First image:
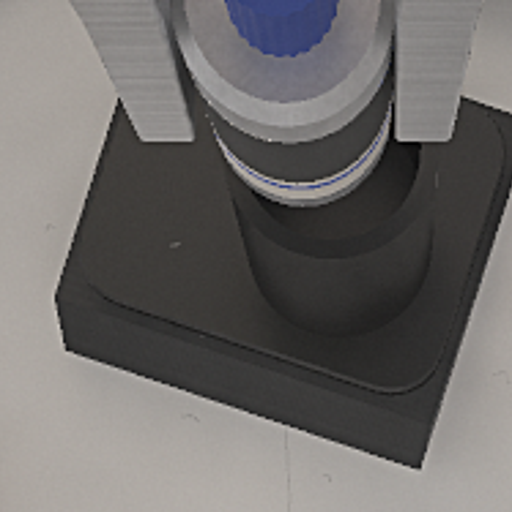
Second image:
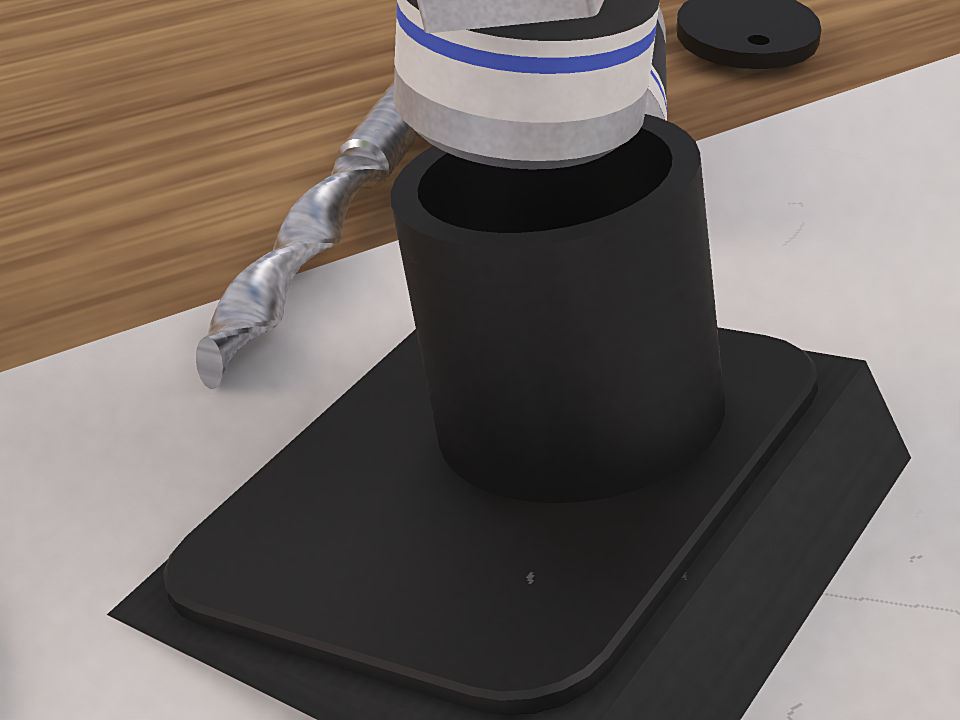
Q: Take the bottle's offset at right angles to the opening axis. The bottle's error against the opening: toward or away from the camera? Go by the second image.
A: Toward

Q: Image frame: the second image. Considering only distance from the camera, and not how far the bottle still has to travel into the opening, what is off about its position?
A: It is too close to the camera

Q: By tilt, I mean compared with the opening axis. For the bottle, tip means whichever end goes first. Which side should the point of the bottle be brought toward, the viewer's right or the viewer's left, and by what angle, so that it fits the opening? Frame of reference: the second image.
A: The viewer's right, 12°

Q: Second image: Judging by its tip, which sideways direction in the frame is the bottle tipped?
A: Left

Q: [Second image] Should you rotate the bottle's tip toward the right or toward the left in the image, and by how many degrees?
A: Toward the right, 12°

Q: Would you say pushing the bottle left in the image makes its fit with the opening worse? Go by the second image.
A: Yes

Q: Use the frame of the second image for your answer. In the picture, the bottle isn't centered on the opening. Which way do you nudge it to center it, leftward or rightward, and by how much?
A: Rightward, 2.1 mm

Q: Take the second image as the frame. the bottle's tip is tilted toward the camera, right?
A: no

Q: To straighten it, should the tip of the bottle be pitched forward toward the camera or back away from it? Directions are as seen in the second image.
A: The tip should be pitched forward toward the camera.

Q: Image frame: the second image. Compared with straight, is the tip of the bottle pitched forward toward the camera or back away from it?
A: The tip is pitched back away from the camera.
